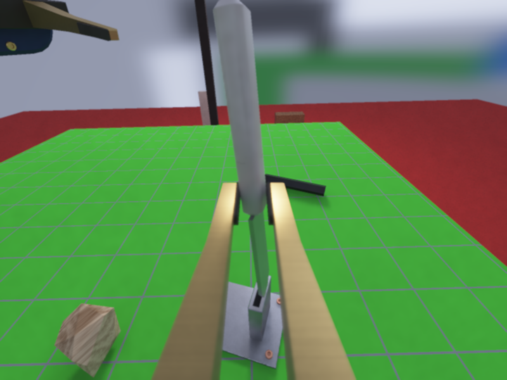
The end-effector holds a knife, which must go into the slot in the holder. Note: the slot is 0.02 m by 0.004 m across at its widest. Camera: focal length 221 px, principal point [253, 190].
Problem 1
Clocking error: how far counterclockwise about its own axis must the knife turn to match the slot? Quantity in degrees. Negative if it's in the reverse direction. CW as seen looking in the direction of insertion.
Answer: -1
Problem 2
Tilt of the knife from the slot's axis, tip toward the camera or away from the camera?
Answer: Toward
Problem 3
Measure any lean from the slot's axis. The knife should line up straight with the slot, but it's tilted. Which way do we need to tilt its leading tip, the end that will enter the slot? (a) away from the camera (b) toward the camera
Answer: a
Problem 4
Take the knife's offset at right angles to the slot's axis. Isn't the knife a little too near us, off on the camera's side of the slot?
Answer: Yes
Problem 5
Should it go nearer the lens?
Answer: No
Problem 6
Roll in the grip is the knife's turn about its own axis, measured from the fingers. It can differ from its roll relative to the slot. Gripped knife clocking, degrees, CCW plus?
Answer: -16°
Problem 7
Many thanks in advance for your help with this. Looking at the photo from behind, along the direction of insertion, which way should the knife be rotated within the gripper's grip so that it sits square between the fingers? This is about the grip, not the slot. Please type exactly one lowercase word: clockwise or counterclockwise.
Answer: counterclockwise
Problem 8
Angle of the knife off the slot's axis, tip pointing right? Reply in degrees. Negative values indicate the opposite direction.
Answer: 5
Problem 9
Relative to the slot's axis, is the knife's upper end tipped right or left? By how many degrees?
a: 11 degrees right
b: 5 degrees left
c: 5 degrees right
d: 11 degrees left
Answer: b
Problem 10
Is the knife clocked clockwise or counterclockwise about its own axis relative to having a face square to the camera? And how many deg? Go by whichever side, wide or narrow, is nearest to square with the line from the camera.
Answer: Clockwise, 19 degrees
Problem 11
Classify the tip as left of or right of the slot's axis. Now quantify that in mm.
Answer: Right, 3.0 mm
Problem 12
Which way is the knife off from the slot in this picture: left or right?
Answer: right
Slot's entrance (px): [260, 291]
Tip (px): [265, 290]
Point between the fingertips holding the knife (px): [253, 186]
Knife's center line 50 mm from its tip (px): [256, 220]
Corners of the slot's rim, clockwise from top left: [261, 276], [267, 277], [259, 307], [252, 305]
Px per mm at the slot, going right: 1.6
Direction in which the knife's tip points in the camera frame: [0.10, 0.89, 0.44]
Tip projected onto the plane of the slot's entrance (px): [265, 295]
